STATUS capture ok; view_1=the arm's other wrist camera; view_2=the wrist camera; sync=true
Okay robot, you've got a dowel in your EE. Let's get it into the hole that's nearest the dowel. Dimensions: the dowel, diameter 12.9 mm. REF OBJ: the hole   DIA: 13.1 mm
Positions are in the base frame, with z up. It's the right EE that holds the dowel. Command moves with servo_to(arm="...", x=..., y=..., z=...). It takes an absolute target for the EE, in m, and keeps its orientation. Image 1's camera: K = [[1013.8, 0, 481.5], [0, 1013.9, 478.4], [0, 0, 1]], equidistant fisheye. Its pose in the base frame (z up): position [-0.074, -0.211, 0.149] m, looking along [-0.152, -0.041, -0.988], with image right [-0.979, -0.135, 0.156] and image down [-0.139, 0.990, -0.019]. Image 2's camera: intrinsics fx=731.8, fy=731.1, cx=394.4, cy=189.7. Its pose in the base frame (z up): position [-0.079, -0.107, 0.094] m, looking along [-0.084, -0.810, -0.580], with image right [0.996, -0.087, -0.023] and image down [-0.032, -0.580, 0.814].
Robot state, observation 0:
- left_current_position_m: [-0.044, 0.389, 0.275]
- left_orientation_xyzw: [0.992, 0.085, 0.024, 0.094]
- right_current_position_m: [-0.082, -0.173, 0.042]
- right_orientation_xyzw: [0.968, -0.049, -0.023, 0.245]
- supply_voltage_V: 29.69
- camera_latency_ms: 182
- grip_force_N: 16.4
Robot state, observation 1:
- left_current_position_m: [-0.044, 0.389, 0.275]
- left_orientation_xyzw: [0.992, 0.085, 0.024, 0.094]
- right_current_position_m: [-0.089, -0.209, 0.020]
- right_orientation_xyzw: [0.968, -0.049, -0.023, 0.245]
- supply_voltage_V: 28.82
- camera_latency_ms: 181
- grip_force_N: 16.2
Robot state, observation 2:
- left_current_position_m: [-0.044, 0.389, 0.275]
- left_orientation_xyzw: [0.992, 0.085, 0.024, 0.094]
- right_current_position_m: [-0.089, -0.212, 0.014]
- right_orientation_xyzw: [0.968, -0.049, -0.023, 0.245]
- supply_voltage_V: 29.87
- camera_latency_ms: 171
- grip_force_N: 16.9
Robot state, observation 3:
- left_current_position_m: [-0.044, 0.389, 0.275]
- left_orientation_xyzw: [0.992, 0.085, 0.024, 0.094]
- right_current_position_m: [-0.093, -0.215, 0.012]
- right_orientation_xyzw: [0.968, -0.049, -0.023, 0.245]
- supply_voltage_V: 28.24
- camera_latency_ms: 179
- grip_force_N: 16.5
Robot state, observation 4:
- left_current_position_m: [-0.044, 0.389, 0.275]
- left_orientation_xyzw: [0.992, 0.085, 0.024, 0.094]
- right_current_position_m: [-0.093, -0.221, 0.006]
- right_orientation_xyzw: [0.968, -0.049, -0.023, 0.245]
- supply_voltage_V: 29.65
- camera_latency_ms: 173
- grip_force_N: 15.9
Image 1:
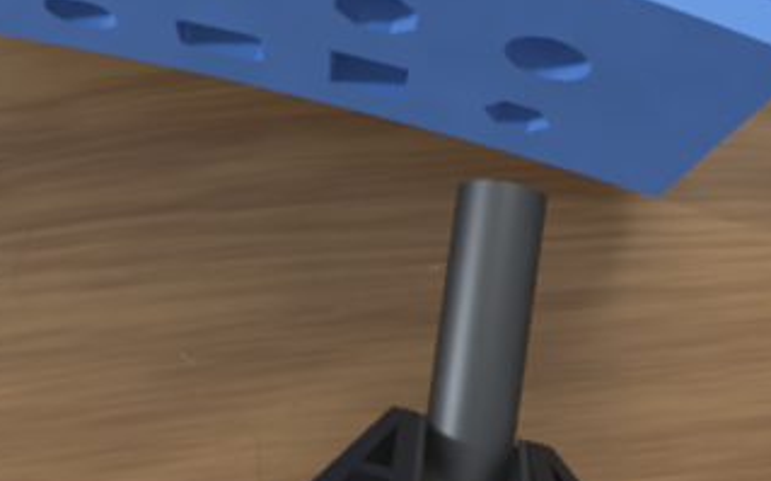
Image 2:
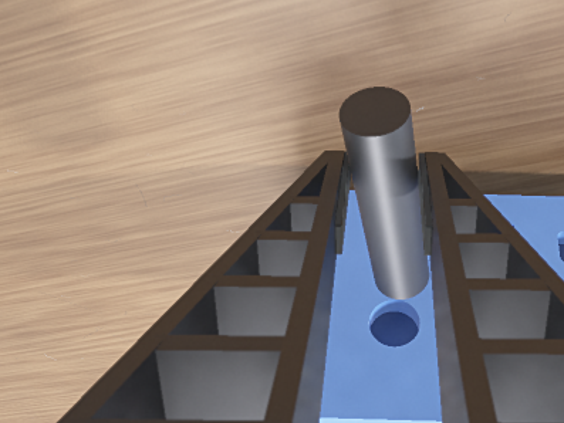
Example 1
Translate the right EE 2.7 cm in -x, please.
servo_to(arm="right", x=-0.120, y=-0.221, z=0.006)
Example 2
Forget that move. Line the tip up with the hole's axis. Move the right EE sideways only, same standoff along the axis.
servo_to(arm="right", x=-0.094, y=-0.221, z=0.008)
